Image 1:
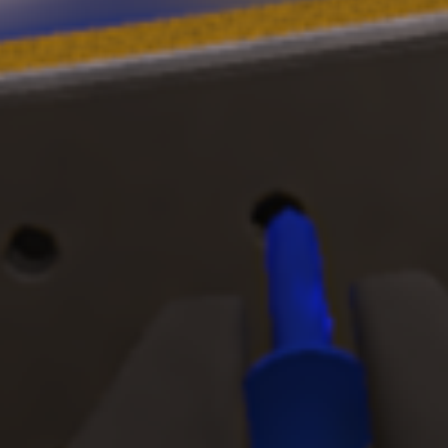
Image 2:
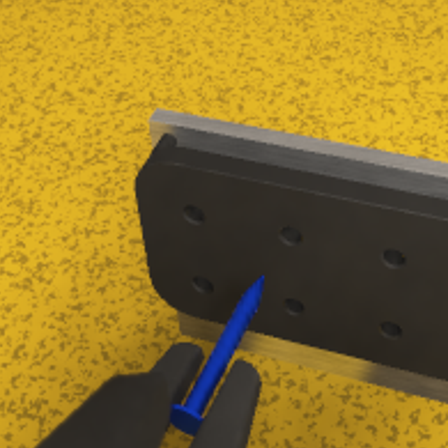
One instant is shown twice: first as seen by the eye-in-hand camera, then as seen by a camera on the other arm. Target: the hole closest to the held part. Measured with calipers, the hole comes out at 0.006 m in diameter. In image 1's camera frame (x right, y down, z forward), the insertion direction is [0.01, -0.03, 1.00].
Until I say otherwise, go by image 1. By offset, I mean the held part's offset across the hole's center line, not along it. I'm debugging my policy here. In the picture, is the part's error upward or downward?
Upward

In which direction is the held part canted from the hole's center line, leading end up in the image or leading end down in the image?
Up

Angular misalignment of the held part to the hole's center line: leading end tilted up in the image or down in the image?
Up

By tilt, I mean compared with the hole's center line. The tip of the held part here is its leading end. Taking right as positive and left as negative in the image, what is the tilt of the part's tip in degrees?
3°

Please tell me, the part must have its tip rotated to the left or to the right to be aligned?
To the left.

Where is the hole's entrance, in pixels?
(276, 221)

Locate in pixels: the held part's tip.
(288, 211)

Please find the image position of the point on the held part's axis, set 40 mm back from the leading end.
(305, 389)

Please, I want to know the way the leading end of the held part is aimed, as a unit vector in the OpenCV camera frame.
[0.07, -0.14, 0.99]

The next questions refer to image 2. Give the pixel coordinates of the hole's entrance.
(290, 236)

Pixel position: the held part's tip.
(263, 276)

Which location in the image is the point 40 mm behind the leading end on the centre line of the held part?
(194, 407)

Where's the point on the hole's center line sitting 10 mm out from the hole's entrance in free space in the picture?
(278, 261)

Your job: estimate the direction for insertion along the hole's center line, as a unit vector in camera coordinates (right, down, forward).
[0.33, -0.56, 0.76]

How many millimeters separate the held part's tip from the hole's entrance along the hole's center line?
21.8 mm

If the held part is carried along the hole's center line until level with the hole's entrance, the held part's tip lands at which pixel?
(290, 219)

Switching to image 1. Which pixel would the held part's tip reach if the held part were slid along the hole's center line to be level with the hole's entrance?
(270, 167)

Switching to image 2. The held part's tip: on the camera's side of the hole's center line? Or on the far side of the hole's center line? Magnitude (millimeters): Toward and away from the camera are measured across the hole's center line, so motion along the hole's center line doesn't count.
Camera's side, 6.3 mm
